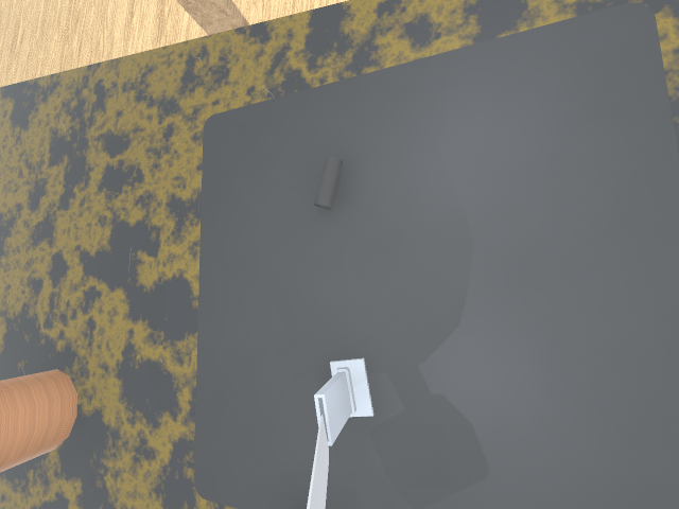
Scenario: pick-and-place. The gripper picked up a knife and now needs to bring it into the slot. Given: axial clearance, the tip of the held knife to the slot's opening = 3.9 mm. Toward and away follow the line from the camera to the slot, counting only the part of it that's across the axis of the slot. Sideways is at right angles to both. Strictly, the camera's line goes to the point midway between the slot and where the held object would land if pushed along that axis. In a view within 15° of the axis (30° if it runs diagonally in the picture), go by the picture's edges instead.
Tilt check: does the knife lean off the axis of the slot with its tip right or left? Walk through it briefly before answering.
Tip at (325,432)
30 mm back along its center line: (320,476)
If it were straight, that would be at (300,467)
The difference has a component of 21.9 px right
At about 2.41 px/mm, that's 21.9 / 2.41 = 9.1 mm
Its back end leans asin(9.1 / 30) = 18° that way, so its tip points left
Final answer: Left
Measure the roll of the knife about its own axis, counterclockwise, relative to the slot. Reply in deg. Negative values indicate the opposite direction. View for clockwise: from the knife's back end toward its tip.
-1
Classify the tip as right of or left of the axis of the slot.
Right
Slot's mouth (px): (322,419)
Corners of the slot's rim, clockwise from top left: (317,398), (321,398), (328,441), (324,441)
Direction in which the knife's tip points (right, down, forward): [0.00, 0.00, 1.00]
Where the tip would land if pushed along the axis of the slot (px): (327,428)
